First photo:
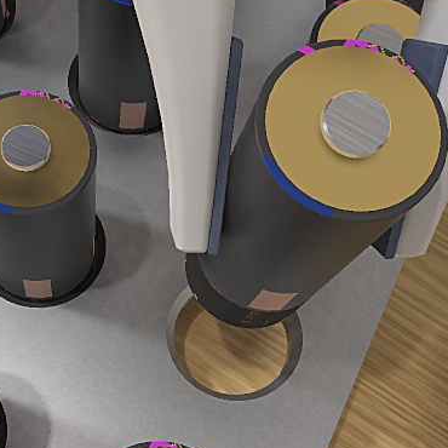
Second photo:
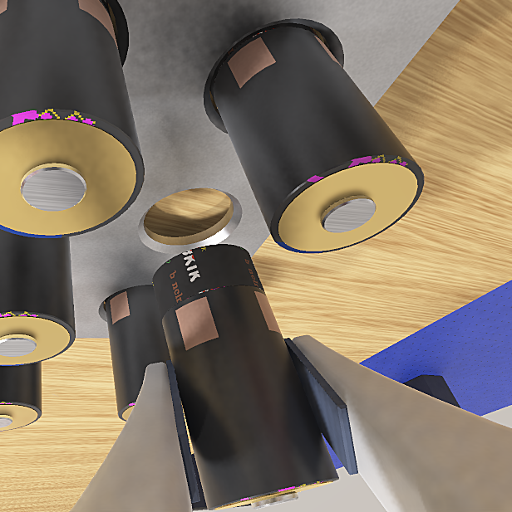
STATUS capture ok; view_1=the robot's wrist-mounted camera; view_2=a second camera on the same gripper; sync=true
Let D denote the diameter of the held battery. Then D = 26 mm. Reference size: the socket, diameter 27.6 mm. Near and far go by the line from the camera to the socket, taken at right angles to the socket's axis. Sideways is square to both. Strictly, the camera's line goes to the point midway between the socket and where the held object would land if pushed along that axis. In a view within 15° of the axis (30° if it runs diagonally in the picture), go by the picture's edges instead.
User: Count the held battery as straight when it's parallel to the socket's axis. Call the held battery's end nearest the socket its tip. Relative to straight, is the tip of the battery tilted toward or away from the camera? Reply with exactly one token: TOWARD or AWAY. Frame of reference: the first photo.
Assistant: AWAY
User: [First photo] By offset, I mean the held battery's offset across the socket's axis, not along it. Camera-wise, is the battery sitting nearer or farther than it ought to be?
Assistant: farther
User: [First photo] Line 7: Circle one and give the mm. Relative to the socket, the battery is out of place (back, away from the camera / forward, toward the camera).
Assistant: Back, away from the camera, 5.5 mm
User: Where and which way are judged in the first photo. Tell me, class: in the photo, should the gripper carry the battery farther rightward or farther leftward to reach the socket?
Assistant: It should carry it farther rightward.
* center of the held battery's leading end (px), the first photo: (248, 267)
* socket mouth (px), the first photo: (234, 334)
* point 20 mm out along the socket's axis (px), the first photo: (255, 300)
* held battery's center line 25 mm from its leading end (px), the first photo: (289, 212)
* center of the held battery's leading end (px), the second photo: (201, 270)
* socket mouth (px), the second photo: (190, 223)
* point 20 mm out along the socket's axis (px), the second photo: (206, 281)
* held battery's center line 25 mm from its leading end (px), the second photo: (232, 367)
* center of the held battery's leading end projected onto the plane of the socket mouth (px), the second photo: (184, 210)
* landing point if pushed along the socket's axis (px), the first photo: (227, 305)
